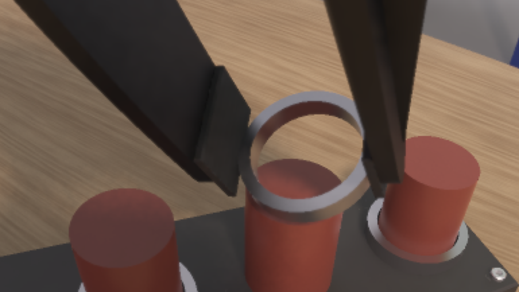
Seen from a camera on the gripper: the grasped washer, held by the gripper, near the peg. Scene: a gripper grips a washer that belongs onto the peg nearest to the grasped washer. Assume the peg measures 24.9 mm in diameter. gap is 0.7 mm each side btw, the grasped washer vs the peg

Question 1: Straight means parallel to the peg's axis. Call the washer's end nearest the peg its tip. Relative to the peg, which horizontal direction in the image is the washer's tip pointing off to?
Right

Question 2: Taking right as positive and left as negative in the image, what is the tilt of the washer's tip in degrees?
17°

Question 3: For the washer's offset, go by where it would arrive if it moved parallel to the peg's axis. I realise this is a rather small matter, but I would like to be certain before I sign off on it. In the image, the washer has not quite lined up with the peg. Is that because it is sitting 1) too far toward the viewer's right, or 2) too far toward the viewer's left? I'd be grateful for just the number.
1

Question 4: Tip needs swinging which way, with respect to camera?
Toward the camera.

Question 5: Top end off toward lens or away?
toward
